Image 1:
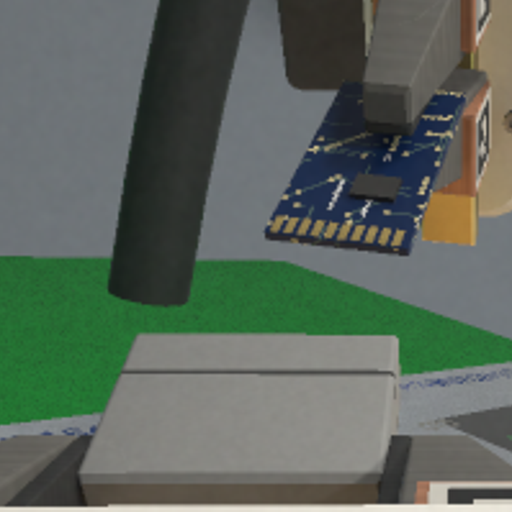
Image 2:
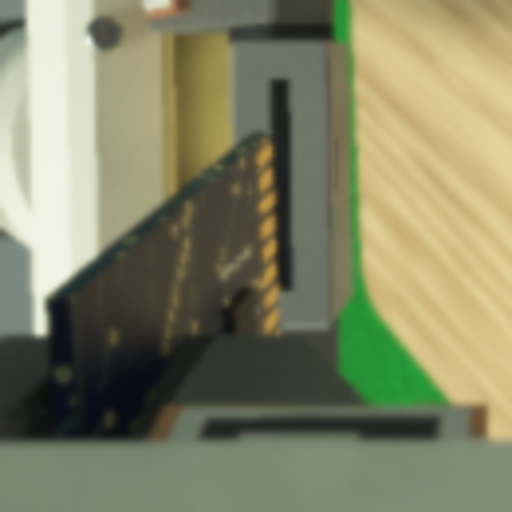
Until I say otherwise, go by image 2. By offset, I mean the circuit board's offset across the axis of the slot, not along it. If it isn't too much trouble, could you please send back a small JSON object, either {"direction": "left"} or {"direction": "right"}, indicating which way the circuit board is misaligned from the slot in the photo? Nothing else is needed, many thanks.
{"direction": "right"}
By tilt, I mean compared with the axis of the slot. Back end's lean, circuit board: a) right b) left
b
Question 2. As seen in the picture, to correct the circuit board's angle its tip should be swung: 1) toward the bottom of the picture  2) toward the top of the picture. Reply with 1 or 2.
1
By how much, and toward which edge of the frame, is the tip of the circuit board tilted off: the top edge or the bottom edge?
11° toward the top edge
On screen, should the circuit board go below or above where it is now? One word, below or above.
above
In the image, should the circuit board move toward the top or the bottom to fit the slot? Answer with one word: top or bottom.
top
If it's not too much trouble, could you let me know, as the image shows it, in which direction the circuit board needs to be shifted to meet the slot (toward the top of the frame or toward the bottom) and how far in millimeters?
Toward the top of the frame, 4 mm
